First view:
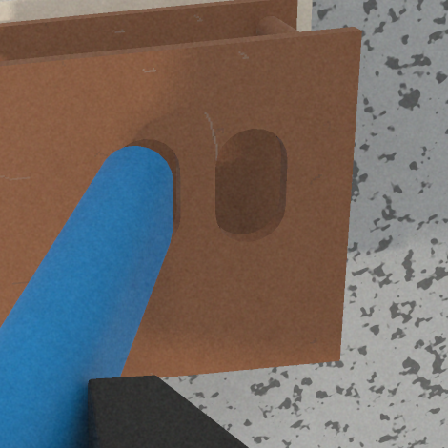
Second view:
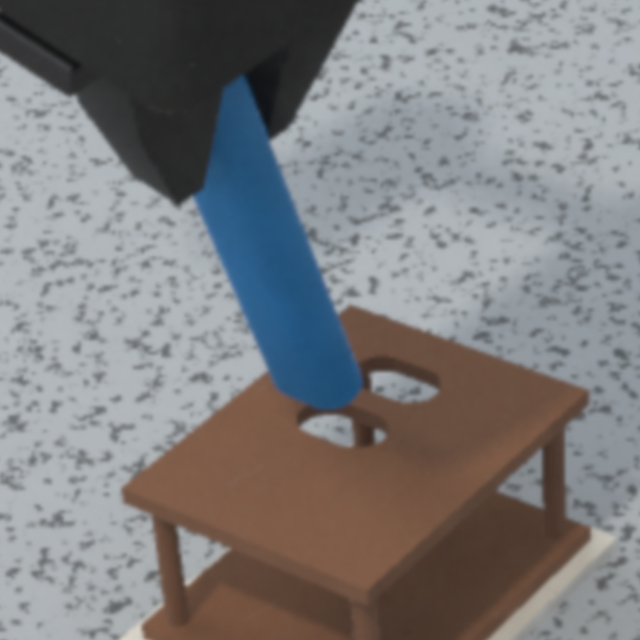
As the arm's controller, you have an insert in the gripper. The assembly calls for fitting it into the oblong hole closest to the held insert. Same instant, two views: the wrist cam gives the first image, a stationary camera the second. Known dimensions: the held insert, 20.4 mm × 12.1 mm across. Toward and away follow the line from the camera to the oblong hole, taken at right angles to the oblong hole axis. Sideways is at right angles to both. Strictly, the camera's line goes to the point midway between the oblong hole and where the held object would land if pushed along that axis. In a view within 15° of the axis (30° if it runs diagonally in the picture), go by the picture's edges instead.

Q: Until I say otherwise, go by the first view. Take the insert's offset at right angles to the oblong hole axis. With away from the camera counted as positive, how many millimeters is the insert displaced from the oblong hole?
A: -3.9 mm

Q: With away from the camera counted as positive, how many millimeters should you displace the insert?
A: 3.9 mm

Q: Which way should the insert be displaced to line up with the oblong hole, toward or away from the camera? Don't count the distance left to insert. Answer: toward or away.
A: away

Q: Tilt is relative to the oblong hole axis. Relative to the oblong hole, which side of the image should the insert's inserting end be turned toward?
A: Left

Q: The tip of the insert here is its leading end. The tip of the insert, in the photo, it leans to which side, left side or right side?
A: right

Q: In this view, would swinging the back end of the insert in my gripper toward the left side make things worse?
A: Yes

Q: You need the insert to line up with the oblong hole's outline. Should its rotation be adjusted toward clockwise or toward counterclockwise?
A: It should be adjusted toward counterclockwise.

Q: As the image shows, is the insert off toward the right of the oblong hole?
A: No
